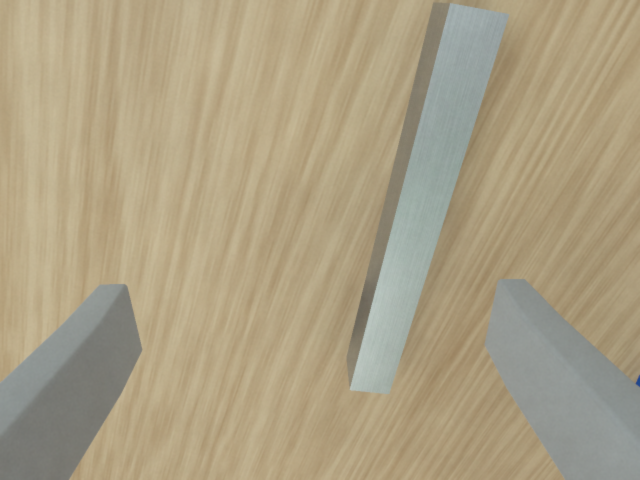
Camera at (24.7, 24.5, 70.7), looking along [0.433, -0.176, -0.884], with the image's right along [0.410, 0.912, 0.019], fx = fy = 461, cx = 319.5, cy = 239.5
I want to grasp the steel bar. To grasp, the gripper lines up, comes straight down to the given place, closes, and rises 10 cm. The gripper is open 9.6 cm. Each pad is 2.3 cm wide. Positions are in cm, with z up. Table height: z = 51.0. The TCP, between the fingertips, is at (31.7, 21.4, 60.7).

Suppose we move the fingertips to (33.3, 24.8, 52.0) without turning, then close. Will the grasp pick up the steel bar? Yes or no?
Yes

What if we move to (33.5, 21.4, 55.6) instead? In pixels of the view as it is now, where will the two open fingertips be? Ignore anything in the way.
(207, 272) and (457, 269)

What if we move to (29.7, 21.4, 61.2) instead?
(81, 274) and (478, 268)
